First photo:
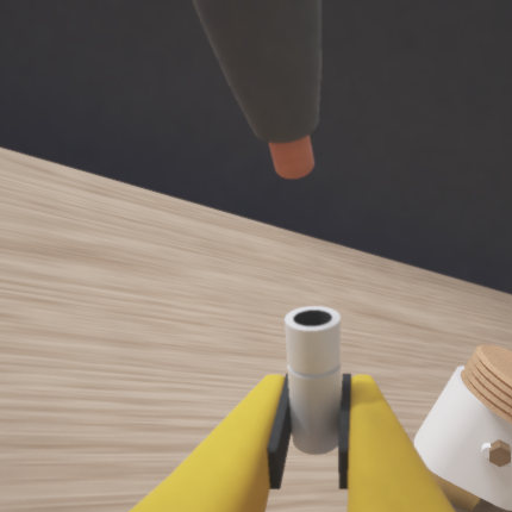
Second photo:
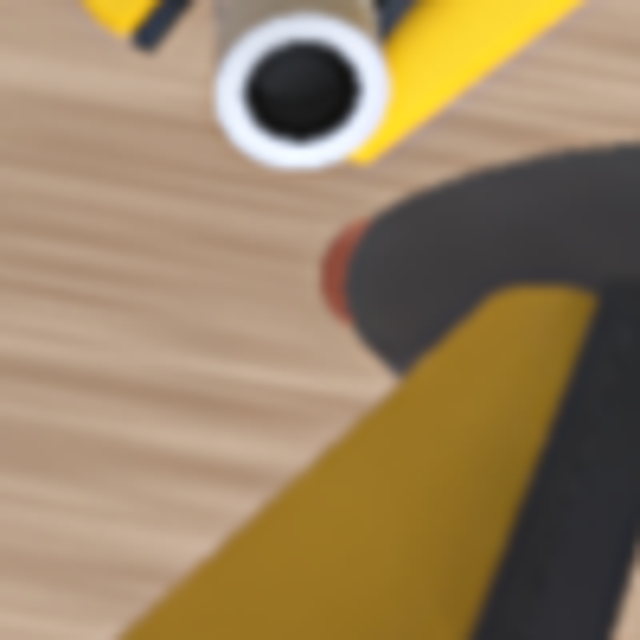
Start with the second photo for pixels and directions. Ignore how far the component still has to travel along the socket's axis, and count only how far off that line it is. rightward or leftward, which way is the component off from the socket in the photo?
rightward
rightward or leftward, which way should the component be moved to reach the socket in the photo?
leftward
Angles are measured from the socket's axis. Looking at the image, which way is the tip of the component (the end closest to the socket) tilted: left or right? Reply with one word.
left
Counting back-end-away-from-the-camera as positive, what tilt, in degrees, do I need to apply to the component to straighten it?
17.7 degrees
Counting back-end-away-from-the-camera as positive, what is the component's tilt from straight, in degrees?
-17.7 degrees
